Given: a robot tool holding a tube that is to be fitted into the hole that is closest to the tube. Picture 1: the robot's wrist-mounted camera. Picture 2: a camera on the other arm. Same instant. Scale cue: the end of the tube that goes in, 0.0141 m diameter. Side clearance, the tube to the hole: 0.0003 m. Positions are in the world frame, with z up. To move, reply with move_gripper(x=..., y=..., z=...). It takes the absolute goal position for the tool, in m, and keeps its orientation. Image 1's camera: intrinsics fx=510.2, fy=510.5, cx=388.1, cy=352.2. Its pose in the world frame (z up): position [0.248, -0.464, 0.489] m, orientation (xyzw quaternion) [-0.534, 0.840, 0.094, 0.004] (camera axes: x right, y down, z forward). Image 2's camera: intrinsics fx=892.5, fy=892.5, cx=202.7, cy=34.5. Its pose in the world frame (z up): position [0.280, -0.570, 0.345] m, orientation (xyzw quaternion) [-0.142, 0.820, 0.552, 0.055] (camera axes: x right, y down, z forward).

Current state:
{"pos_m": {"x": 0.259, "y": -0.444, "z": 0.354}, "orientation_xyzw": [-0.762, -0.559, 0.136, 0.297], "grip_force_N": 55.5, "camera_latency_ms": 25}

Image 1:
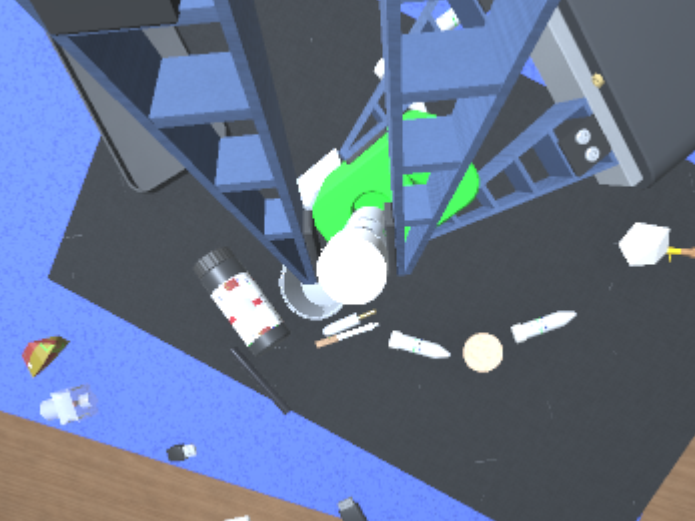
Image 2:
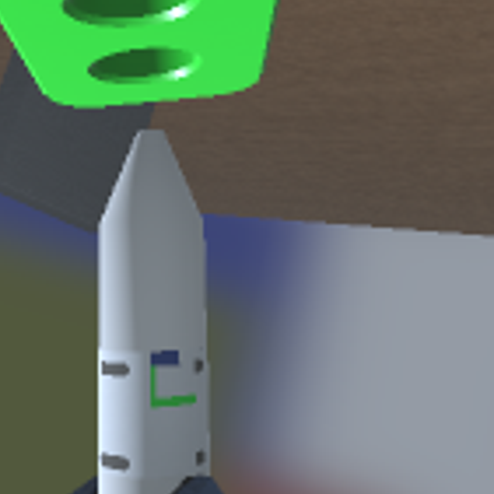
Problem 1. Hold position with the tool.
move_gripper(x=0.259, y=-0.444, z=0.354)
